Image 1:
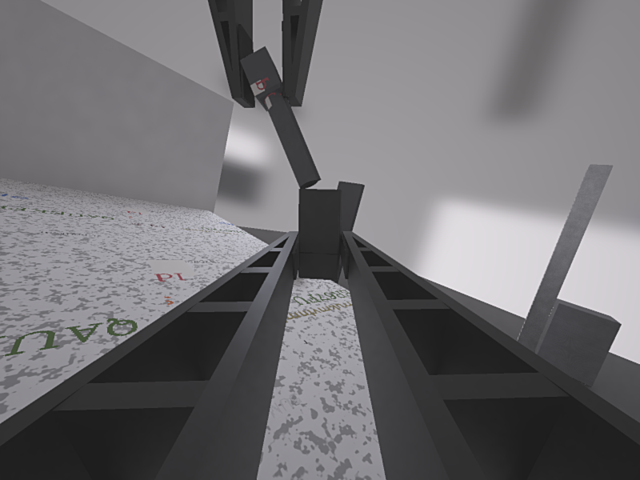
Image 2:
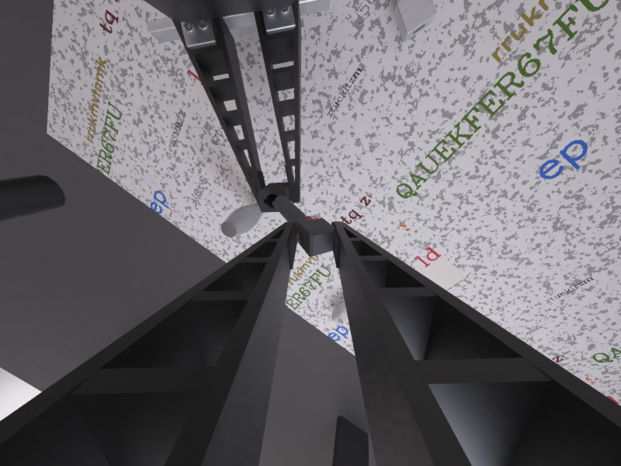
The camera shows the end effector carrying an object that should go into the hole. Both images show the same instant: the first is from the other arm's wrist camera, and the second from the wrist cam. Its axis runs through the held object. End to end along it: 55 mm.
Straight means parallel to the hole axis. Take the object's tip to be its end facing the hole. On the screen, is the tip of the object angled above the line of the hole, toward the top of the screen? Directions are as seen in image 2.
Yes

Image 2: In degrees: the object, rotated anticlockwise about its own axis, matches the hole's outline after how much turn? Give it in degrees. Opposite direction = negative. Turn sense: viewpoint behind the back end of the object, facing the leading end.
0.4

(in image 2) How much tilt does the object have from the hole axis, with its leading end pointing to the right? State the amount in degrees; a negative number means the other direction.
-25.3

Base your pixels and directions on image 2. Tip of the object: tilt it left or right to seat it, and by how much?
Right by 25.3°

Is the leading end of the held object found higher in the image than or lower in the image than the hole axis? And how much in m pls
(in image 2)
higher, 0.0001 m

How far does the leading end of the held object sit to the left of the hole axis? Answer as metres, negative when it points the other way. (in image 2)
-0.0053

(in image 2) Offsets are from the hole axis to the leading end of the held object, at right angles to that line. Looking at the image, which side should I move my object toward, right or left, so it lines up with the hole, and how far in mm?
Left, 5.3 mm
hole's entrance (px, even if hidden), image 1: (321, 189)
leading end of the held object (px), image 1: (309, 184)
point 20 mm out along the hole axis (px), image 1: (322, 137)
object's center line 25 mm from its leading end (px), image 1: (285, 128)
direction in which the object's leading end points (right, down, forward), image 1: [0.38, 0.92, -0.02]
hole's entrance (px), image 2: (272, 201)
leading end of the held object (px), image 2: (281, 201)
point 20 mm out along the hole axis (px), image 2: (266, 208)
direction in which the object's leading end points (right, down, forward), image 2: [-0.45, -0.43, 0.78]
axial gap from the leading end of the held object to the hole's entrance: 0.0020 m
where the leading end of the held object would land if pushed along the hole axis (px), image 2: (281, 201)
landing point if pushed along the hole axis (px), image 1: (309, 189)
